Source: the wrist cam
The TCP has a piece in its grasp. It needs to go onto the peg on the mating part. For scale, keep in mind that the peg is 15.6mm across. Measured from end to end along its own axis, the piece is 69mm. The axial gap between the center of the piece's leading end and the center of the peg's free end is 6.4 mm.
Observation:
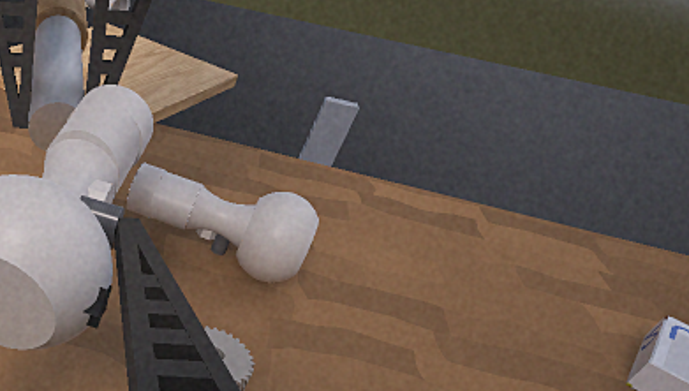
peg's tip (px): (57, 128)
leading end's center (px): (115, 120)
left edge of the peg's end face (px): (28, 131)
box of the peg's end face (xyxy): [28, 102, 86, 153]
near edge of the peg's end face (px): (54, 102)
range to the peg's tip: 17.0 cm
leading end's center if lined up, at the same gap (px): (57, 141)
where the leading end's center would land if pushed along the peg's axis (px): (113, 108)

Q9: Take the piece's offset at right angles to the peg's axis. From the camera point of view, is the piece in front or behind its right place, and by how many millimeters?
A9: In front, 4.6 mm

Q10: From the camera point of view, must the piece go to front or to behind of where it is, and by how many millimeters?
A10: To behind, 4.6 mm

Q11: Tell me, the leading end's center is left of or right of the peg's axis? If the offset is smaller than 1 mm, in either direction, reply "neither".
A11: right

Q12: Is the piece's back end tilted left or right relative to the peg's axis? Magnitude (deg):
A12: left, 21.8°
